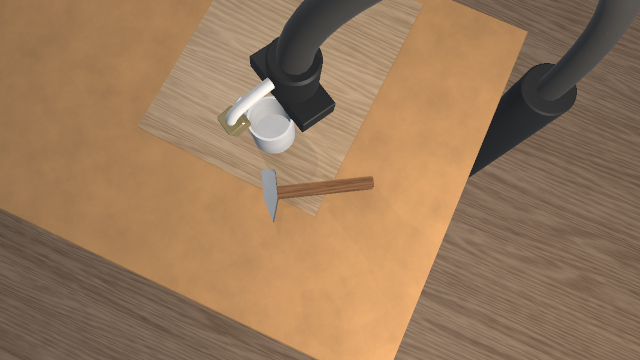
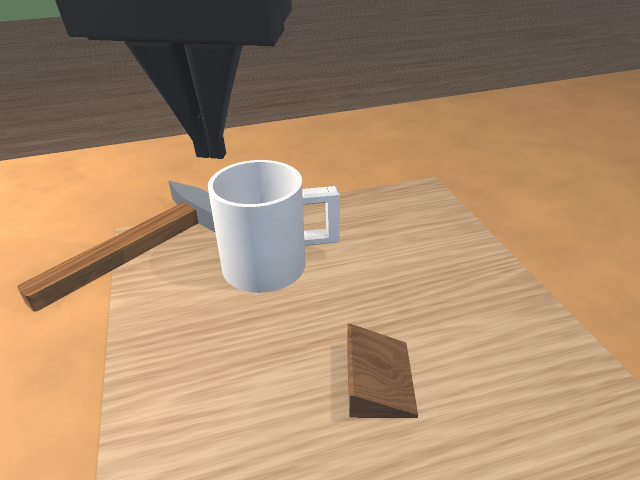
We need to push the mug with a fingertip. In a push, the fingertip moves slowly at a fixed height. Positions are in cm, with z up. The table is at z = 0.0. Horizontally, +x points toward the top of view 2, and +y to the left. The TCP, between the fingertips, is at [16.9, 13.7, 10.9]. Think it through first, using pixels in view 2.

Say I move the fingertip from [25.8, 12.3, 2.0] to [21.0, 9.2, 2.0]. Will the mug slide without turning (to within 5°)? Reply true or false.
Center of mass: [268, 230]
Path: [258, 198] to [290, 229]
Looking along the push, its line passes 2.4 cm left of the center of mass.
Pushing on the left turns it clockwise.
Answer: false
